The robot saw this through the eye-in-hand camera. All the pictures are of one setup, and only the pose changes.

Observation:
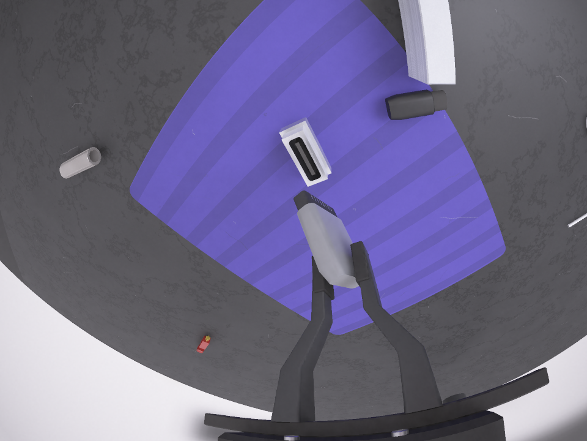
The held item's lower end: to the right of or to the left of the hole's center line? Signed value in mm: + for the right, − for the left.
+7.2
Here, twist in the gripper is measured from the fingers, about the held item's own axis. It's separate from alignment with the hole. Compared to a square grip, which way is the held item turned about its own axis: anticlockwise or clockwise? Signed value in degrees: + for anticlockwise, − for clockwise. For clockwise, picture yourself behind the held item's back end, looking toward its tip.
+13
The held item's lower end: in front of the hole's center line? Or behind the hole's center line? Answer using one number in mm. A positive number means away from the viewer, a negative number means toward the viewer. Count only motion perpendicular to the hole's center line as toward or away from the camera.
+11.5
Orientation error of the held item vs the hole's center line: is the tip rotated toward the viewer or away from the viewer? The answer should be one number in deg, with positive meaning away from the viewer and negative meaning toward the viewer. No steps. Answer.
-14
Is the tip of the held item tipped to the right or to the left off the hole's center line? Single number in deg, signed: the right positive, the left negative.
-22
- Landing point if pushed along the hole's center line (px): (315, 177)
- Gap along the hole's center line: 28.6 mm

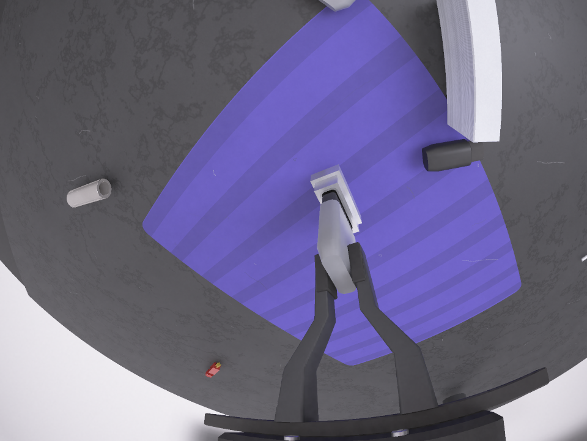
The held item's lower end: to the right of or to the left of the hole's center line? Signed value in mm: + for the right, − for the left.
0.0
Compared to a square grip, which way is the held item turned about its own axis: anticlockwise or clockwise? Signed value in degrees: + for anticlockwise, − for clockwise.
0
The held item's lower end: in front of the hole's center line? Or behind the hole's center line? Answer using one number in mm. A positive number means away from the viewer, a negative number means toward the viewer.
0.0
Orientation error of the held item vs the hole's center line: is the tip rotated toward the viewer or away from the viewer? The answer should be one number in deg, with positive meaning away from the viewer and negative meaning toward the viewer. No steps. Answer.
0
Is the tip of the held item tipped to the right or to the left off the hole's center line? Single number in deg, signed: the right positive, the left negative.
0
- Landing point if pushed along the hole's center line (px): (337, 212)
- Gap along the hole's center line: 2.1 mm

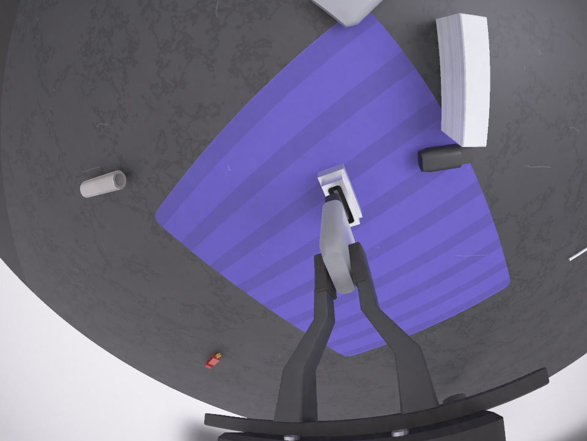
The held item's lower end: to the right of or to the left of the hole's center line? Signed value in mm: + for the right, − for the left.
-1.8
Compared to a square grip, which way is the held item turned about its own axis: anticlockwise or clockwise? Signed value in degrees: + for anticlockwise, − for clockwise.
-4
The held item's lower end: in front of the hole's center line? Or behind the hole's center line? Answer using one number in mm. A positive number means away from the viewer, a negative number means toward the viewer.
-5.3
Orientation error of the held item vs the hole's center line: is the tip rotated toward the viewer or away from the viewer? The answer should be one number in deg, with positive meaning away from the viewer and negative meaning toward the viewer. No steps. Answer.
+3
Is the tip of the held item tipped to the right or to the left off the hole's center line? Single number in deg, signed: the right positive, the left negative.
+1
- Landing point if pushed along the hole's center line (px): (338, 198)
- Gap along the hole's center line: 18.8 mm

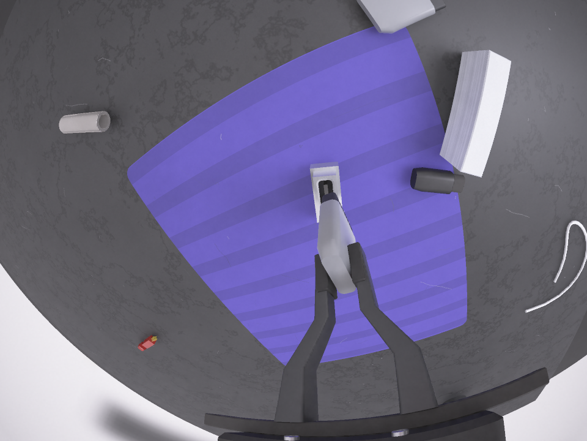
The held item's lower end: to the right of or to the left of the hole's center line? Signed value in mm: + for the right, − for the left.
+5.8
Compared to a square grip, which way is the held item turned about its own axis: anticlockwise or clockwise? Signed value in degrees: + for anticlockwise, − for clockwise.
0
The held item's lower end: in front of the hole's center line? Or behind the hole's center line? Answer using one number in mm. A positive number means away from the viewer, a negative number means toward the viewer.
-0.5
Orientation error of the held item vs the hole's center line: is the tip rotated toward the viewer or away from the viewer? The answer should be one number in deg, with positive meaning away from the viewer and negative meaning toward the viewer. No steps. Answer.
-4
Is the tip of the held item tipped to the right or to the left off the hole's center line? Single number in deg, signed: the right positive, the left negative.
+1
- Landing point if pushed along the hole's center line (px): (337, 201)
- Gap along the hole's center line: 15.6 mm

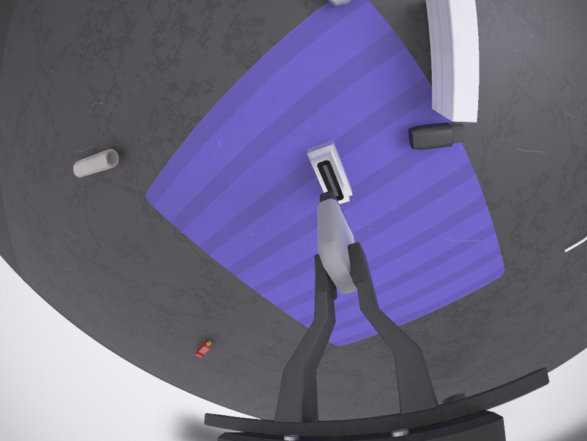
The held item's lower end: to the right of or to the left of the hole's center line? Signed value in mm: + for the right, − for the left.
+2.3
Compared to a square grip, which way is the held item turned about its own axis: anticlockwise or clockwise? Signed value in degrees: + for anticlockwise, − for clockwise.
0
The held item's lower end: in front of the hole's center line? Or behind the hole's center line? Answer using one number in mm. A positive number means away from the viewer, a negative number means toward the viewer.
+5.7
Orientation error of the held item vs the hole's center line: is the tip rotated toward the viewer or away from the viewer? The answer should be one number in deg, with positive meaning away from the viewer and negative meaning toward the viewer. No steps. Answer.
-2
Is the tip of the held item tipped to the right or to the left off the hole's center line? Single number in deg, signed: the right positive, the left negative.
-2
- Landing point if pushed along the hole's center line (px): (334, 189)
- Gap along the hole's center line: 25.4 mm

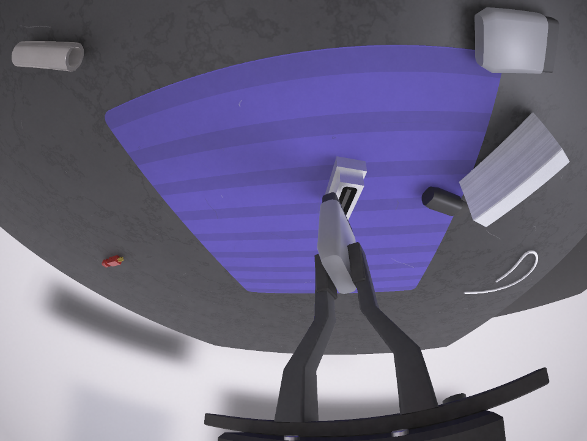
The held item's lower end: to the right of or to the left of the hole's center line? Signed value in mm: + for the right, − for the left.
-3.8
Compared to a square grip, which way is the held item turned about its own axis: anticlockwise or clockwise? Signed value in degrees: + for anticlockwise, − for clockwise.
0
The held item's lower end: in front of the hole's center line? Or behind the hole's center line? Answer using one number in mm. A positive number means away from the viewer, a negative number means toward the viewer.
-4.5
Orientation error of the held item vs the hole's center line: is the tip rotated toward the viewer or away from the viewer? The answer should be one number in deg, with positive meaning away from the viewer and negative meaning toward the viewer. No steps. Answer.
+20
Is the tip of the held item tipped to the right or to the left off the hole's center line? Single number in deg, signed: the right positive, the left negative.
-1
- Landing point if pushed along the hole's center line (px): (337, 198)
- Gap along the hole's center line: 11.2 mm

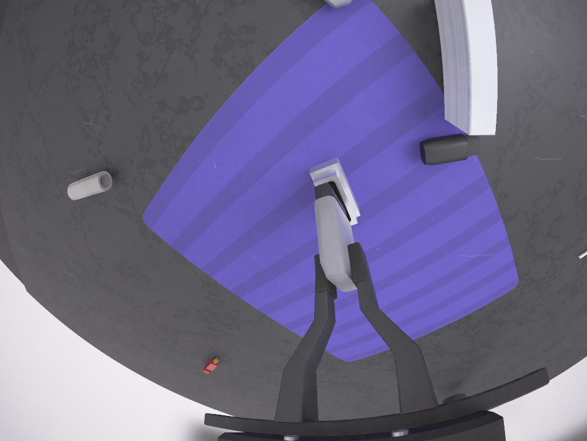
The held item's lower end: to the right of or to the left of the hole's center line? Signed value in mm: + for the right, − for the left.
-2.8
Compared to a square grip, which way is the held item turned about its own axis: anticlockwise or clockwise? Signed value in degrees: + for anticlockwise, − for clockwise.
0
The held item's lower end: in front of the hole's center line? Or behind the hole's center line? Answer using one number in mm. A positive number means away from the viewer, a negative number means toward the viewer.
-7.8
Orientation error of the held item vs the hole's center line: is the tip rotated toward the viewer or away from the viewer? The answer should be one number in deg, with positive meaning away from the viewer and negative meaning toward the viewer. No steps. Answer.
-20
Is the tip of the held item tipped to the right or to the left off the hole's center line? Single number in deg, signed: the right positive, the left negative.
-6
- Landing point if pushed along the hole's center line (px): (331, 192)
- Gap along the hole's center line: 9.1 mm
